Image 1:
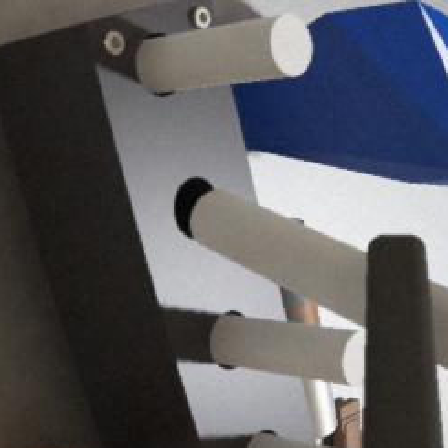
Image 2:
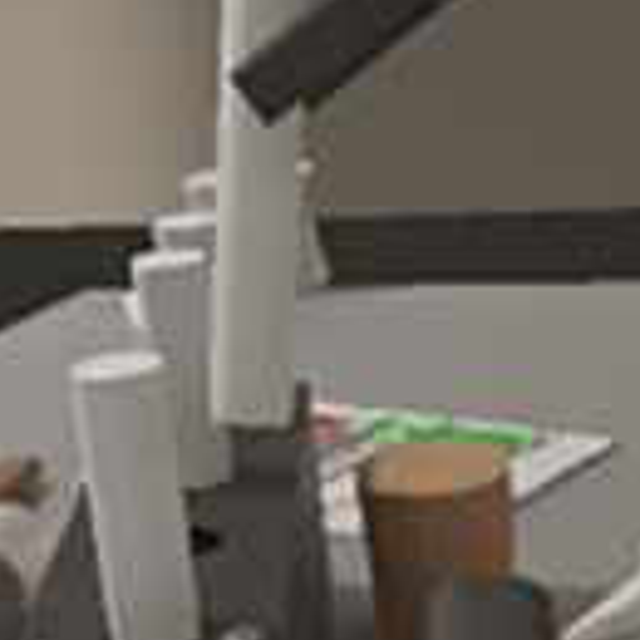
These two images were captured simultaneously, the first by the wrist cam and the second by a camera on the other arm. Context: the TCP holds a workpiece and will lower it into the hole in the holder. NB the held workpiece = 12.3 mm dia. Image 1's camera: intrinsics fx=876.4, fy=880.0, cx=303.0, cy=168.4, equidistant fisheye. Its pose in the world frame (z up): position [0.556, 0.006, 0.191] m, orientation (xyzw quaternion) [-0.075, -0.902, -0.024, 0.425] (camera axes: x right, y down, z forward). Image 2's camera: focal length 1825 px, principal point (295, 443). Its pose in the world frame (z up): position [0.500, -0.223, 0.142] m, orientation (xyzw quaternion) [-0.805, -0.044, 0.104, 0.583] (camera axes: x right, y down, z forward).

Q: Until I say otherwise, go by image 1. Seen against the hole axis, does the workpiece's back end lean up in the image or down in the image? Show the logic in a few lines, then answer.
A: Tip at (211, 216)
50 mm back along its center line: (402, 307)
If it were straight, that would be at (420, 220)
The difference has a component of 86.8 px down in the image
At about 5.96 px/mm, that's 86.8 / 5.96 = 14.6 mm
Its back end leans asin(14.6 / 50) = 17° that way, so its tip points up in the image
So: down
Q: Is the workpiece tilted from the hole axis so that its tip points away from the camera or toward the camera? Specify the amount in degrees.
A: 2 deg away
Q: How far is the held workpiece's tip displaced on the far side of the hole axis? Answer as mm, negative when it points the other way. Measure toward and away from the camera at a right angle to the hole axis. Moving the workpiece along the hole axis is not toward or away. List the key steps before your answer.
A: Image 1: tip at (211, 216), hole at (196, 208)
Image 2: tip at (250, 423), hole at (179, 543)
Let g be the gap along the axis, d the offset away from image 1's camera, and s the offset downward in image 1
s ≈ 1.7 mm
In image 1 it looks 3.0 mm out along the axis: 0.69 g + 0.73 d = 3.0
In image 2 it looks 13.2 mm across the axis (right is positive): -0.87 d + 0.49 s = 13.2
Solving: g = 19.4 mm, d = -14.2 mm
So: -14.2
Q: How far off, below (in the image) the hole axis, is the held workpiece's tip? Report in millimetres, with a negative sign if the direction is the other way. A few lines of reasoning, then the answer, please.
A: Tip at (211, 216), hole at (196, 208)
Gap along the axis ≈ 19.4 mm
Pushed straight in, it lands at (149, 214)
Its miss has a component of 7.6 px down in the image
Scale that way ≈ 4.45 px/mm
Offset = 7.6 / 4.45 = 1.7 mm
So: 1.7
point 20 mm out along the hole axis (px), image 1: (260, 209)
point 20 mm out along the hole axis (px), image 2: (162, 422)
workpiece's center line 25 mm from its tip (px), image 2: (256, 257)
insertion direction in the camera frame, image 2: [0.12, 0.95, 0.30]
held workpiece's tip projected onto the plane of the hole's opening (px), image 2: (266, 543)
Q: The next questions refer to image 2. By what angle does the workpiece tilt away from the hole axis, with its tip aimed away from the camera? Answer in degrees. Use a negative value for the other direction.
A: -14
